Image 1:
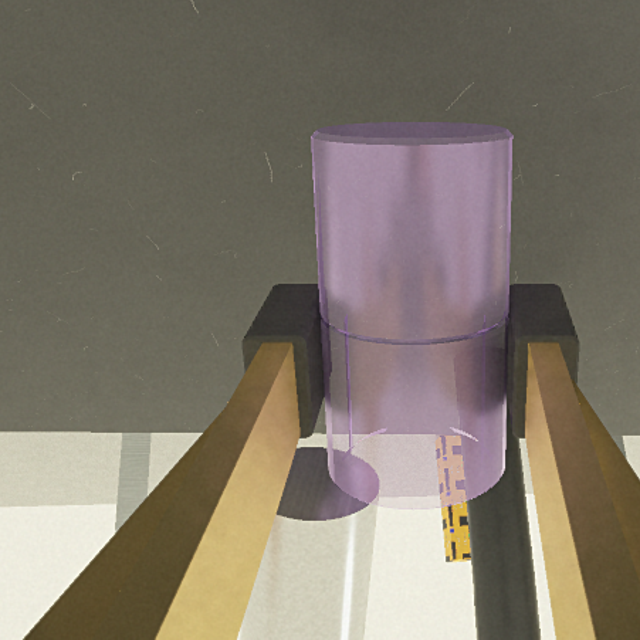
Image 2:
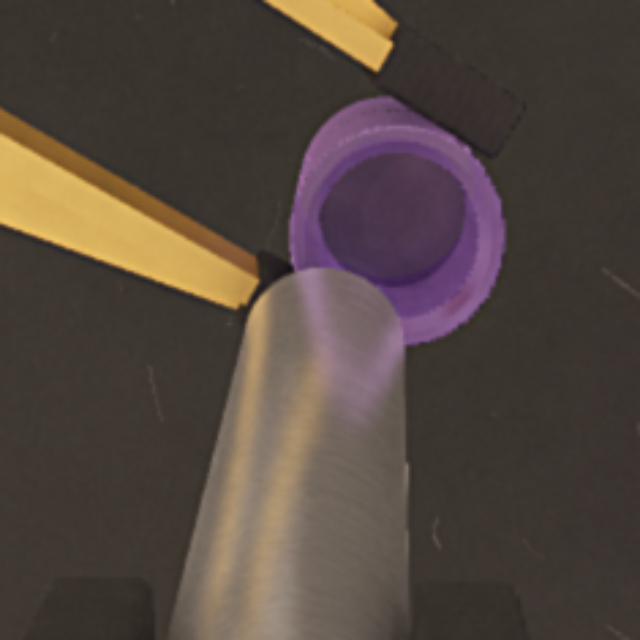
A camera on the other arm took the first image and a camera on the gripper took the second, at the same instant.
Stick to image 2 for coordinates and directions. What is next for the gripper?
Swing the held workpiece's rear end 7 deg up in the image, pivoting on its tip. Shift the held workpiece 12.0 mm right and 16.5 mm up in the image. Then push it straight in.
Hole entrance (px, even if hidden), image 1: (417, 462)
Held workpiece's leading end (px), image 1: (314, 481)
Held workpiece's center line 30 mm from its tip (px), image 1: (305, 604)
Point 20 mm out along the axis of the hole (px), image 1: (418, 549)
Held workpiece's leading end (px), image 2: (324, 346)
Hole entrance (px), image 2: (397, 239)
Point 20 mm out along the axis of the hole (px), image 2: (402, 261)
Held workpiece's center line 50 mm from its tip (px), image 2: (309, 474)
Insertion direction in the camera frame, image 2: [-0.02, -0.38, 0.92]
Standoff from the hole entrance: 3.1 mm
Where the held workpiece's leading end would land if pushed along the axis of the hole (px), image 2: (324, 342)
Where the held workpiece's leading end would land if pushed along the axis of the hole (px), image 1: (313, 466)
